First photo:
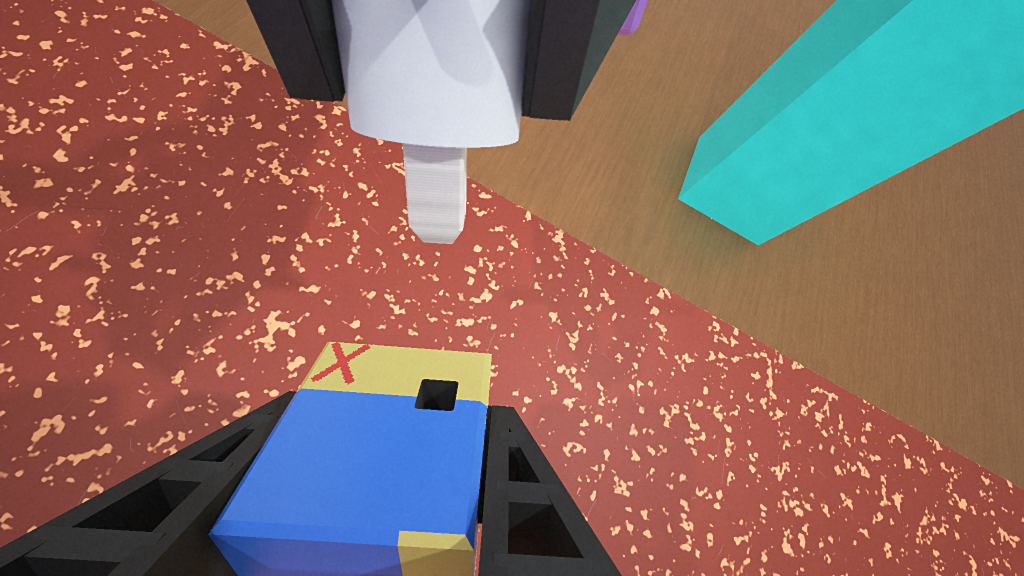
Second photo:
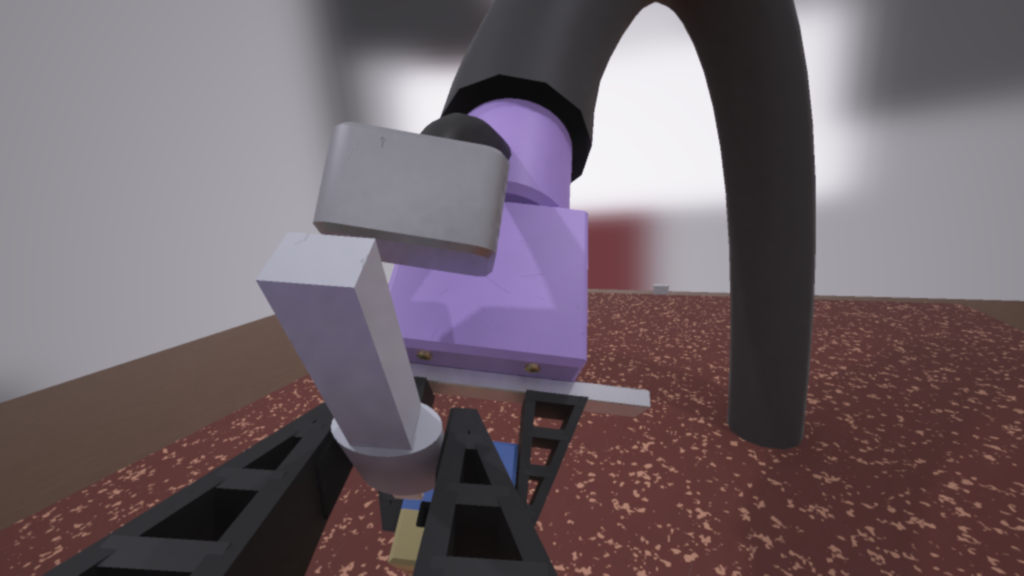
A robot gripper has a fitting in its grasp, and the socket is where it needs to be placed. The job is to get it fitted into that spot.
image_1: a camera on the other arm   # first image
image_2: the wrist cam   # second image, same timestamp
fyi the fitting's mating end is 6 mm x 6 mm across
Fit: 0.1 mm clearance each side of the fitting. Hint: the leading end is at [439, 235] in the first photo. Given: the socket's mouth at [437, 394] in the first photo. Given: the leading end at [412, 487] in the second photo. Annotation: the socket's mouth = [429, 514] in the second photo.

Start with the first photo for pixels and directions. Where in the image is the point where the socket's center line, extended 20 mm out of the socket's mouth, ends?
[433, 292]
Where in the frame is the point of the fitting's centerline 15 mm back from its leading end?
[435, 100]
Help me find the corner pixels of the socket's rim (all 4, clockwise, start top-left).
[422, 378], [459, 381], [453, 411], [413, 408]
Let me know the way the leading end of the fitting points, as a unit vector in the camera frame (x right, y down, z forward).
[-0.08, 0.80, 0.59]
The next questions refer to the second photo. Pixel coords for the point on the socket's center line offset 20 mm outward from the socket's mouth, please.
[421, 498]
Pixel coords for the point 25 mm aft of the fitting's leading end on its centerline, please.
[394, 442]
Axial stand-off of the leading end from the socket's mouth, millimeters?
28.6 mm
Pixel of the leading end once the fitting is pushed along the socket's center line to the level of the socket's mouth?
[426, 513]
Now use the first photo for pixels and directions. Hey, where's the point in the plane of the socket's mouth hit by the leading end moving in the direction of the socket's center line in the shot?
[443, 396]
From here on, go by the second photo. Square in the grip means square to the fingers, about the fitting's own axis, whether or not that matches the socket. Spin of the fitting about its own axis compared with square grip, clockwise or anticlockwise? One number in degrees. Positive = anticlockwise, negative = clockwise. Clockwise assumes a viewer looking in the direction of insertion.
0.0
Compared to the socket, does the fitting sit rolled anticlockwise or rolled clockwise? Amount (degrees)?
2.8° anticlockwise
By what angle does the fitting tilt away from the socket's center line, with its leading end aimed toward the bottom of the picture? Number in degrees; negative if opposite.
2.7
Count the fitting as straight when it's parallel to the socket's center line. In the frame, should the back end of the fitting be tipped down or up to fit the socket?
down
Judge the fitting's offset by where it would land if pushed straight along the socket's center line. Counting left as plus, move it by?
-1.0 mm
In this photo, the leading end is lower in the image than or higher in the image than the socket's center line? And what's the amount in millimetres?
0.4 mm higher
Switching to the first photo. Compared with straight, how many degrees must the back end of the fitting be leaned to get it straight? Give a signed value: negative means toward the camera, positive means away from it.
+2.7°
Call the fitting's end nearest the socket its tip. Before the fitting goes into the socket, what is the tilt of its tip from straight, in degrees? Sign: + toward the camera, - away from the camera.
-2.7°
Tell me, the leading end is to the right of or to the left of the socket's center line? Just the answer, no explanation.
Right
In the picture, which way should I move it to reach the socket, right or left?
left
